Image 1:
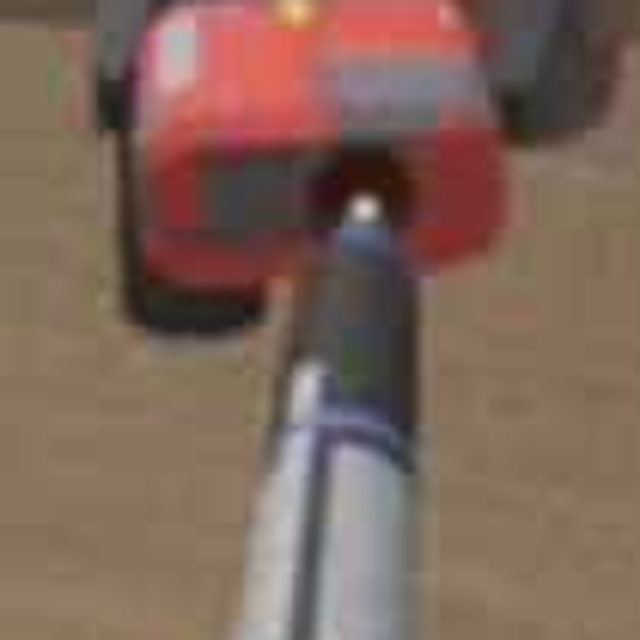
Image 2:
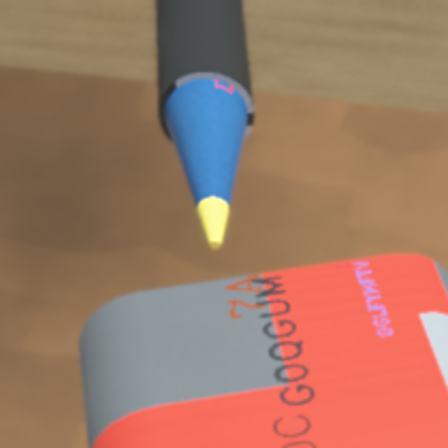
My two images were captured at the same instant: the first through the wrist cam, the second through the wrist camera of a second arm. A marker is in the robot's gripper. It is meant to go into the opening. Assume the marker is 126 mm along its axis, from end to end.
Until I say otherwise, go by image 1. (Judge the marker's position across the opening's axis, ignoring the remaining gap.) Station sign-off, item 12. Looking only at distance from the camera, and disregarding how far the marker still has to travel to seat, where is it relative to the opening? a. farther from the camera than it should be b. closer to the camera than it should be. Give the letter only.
b
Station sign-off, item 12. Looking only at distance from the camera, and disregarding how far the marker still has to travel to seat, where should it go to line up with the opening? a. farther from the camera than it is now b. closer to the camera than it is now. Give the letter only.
a
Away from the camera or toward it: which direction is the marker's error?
Toward the camera.
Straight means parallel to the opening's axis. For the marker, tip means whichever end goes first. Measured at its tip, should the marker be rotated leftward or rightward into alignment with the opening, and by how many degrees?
Leftward, 6°
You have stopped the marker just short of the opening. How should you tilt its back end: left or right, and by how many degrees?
Right, 6°
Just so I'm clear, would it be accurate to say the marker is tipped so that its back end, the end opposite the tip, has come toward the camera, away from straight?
Yes
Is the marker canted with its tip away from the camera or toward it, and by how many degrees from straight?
Tip away from the camera, 5°
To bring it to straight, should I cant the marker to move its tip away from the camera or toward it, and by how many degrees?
Tip toward the camera, 5°
